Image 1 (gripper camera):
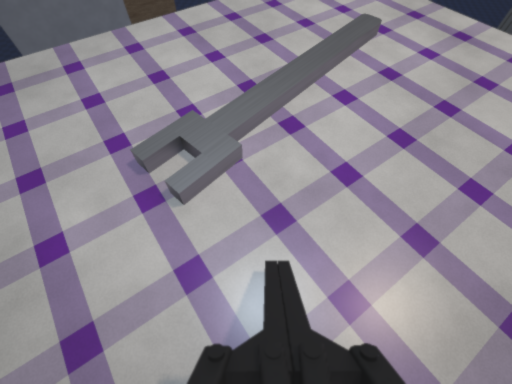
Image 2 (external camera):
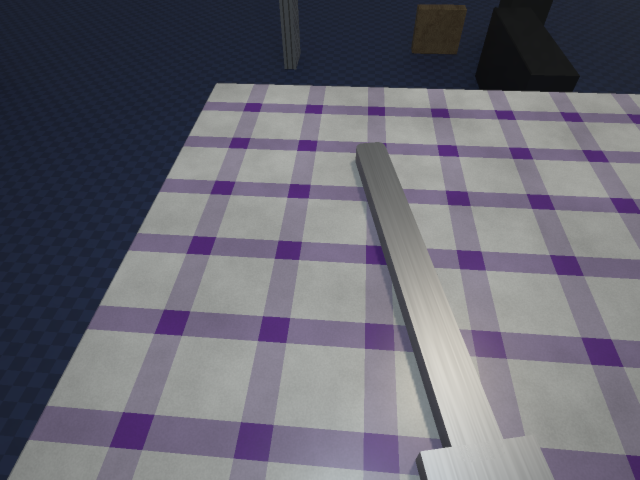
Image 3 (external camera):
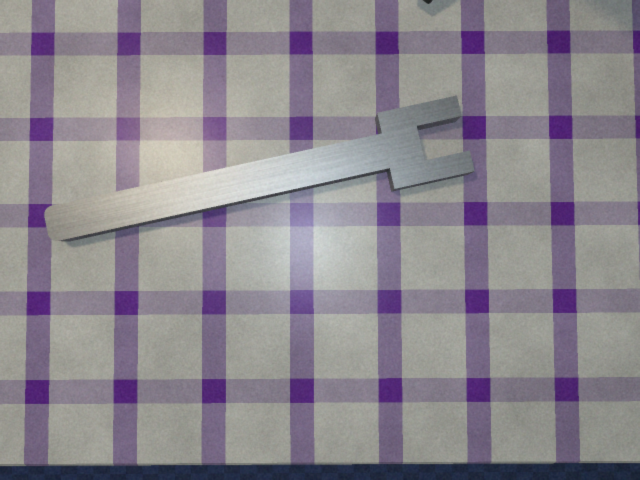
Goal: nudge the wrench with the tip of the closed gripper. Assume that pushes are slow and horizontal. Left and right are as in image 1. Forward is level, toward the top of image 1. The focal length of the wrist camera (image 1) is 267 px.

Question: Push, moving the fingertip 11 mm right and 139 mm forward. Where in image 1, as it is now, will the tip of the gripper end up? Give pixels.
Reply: [284, 81]

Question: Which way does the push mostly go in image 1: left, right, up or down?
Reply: up

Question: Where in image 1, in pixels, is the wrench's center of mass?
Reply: [281, 87]

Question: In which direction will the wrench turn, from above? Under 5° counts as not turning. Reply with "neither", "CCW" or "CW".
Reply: neither

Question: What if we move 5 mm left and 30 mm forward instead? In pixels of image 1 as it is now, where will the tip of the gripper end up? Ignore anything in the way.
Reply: [265, 211]
